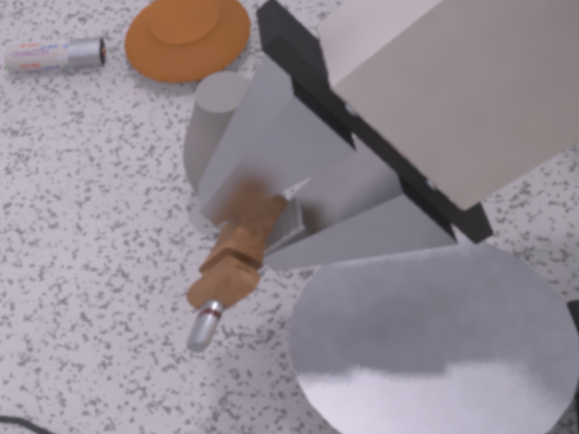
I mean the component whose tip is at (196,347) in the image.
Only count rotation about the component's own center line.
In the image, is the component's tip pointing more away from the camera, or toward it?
toward

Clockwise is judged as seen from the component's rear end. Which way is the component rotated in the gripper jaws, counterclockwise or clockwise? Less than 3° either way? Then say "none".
clockwise
